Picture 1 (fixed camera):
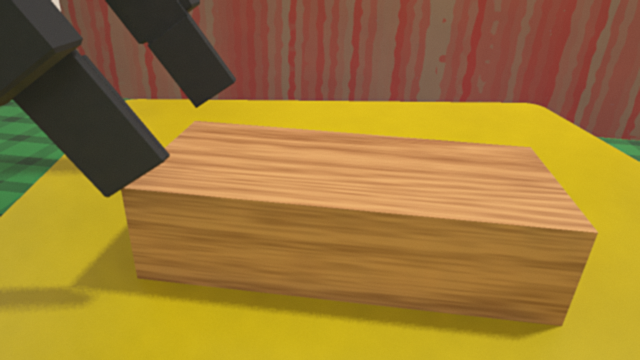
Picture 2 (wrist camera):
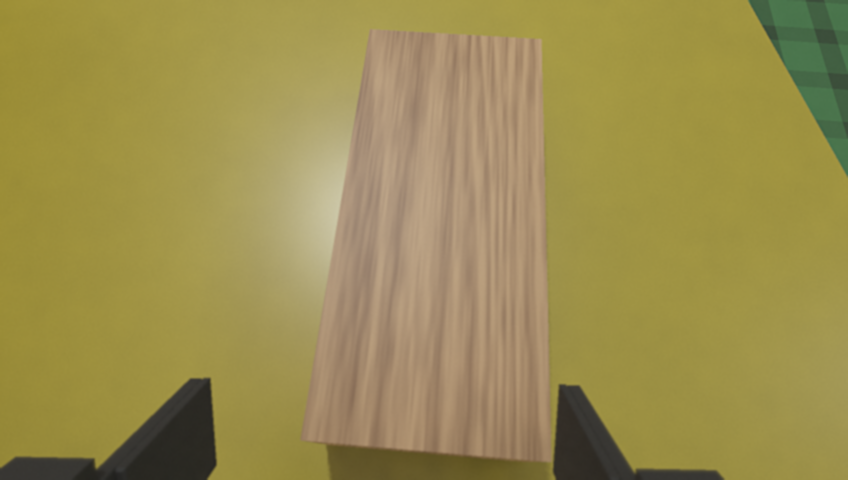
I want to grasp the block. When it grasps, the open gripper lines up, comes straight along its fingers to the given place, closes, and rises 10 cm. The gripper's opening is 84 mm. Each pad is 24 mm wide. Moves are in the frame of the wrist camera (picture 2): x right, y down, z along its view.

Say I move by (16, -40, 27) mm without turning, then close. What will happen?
It's held firmly, and lifts cleanly.

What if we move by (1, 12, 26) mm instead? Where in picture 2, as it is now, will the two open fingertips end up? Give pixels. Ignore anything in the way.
(255, 427) and (534, 433)

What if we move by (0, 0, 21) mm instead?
(246, 394) and (535, 399)

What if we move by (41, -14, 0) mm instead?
(380, 364) and (722, 370)
